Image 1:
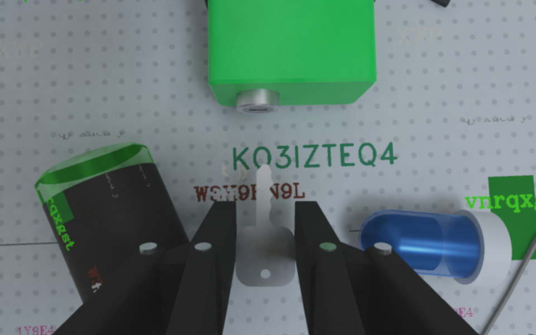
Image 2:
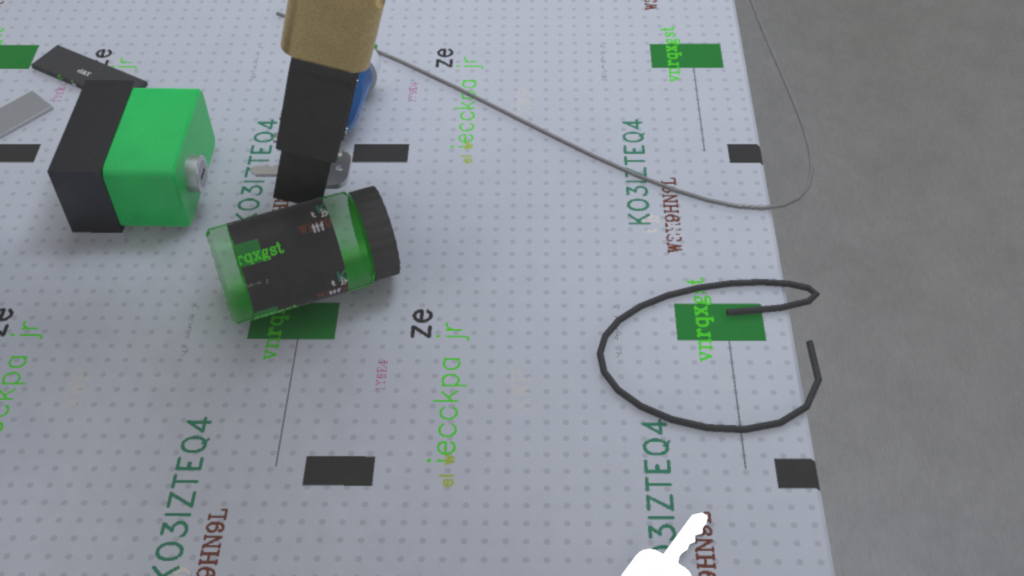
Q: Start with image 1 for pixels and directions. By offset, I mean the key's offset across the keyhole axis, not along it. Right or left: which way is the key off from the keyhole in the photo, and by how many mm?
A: Right, 3 mm
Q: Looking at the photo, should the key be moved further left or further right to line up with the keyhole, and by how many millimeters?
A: Further left, 3 mm
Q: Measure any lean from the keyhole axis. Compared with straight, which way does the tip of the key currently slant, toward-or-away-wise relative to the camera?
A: Away from the camera
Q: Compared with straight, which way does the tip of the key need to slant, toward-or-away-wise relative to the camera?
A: Toward the camera
